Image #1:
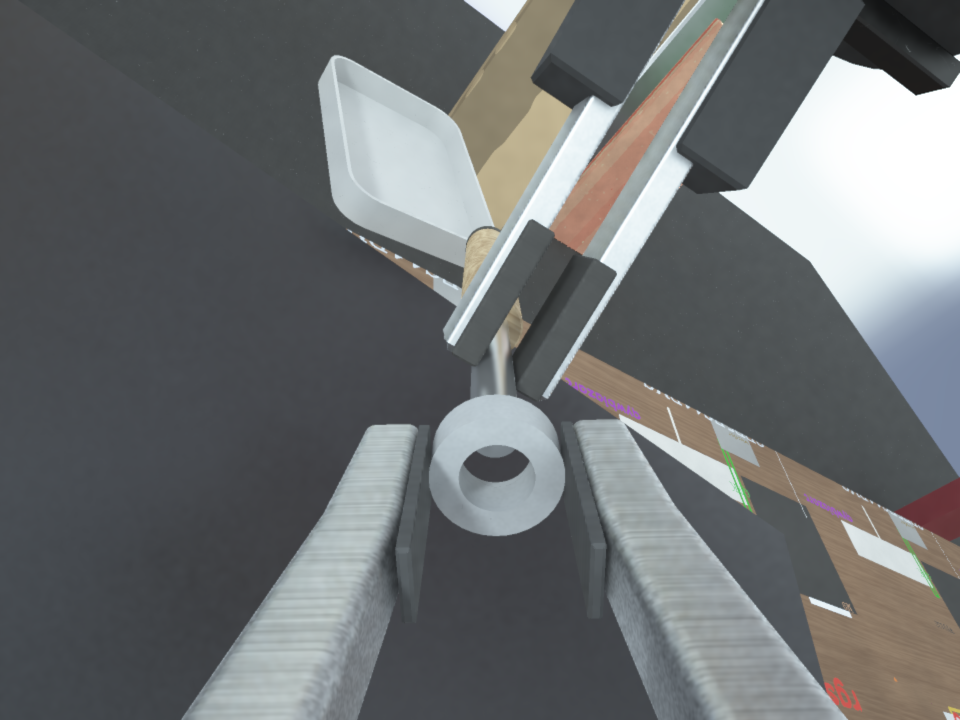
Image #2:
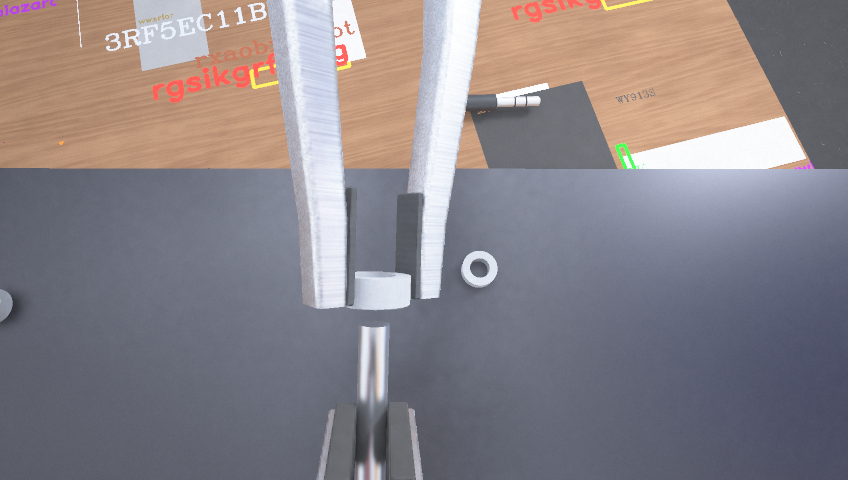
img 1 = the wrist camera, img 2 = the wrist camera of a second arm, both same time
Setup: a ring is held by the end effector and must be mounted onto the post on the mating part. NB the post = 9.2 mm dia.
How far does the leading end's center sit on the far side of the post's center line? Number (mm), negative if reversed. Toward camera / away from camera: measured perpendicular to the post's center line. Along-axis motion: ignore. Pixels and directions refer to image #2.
0.0
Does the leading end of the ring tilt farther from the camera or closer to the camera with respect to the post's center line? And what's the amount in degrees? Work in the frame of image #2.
0°
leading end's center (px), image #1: (495, 451)
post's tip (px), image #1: (495, 434)
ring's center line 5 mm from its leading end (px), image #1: (496, 466)
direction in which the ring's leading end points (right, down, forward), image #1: [0.00, -0.37, 0.93]
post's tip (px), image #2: (374, 324)
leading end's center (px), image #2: (374, 303)
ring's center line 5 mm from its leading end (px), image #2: (375, 287)
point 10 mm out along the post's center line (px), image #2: (375, 290)
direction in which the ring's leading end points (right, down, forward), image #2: [-0.03, 1.00, 0.03]
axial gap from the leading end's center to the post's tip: 6.1 mm
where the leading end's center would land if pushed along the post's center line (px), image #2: (374, 324)
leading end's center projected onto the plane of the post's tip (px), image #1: (495, 434)
